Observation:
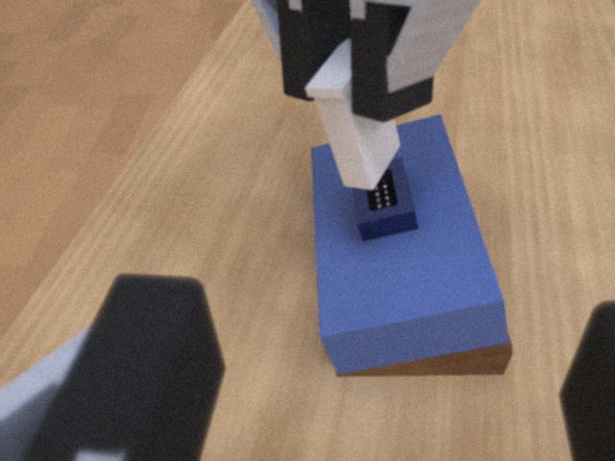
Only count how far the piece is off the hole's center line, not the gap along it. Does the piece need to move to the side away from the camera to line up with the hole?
Yes
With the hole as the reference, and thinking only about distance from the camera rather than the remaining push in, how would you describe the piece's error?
Closer to the camera than the target
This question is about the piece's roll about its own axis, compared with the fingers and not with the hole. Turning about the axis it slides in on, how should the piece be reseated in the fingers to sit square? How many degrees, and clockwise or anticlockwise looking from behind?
15 degrees clockwise
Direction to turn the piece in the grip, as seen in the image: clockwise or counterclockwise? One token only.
clockwise
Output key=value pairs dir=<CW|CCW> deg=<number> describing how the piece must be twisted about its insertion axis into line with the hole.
dir=CCW deg=31
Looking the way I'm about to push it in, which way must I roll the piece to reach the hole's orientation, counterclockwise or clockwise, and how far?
Counterclockwise, 31°.
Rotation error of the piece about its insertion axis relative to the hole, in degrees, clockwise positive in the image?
+31
